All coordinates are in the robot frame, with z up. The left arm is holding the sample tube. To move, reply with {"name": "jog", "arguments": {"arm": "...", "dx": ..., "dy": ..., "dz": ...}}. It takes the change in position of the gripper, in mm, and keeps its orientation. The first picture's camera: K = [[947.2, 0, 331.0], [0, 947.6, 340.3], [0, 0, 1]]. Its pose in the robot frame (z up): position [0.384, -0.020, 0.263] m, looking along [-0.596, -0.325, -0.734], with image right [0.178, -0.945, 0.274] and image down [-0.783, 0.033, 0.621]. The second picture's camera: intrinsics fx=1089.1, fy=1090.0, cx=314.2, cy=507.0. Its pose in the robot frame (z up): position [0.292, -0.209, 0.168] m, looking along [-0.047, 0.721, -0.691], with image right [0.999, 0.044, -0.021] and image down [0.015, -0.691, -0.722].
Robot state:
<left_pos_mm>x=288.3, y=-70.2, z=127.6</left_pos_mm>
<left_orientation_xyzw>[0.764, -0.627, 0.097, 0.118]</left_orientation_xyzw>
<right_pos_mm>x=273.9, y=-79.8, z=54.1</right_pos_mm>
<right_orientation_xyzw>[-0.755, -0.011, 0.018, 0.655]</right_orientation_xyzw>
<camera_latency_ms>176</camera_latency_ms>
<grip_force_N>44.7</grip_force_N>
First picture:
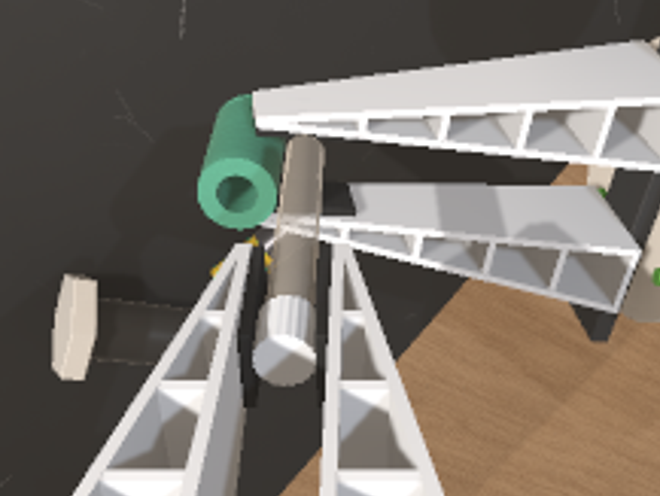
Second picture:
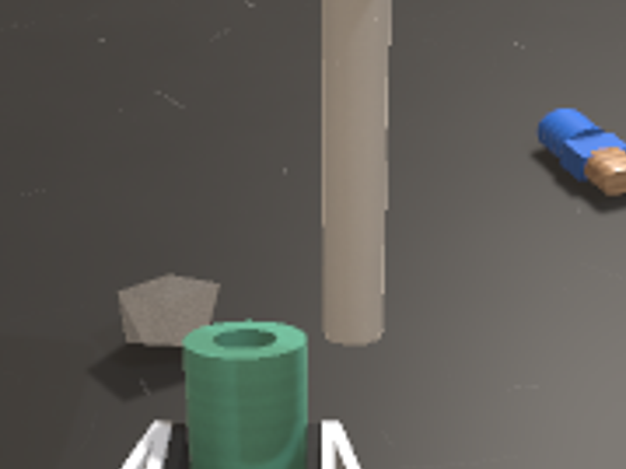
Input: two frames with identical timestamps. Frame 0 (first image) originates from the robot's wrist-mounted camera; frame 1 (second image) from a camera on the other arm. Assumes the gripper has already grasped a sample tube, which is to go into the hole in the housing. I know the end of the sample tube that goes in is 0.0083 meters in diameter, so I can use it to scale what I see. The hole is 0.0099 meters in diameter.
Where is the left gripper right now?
x=288.3, y=-70.2, z=127.6
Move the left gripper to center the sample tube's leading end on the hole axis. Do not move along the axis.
{"name": "jog", "arguments": {"arm": "left", "dx": -16.6, "dy": 13.2, "dz": -4.2}}
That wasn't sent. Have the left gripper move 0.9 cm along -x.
{"name": "jog", "arguments": {"arm": "left", "dx": -9.0, "dy": 0.0, "dz": 0.0}}
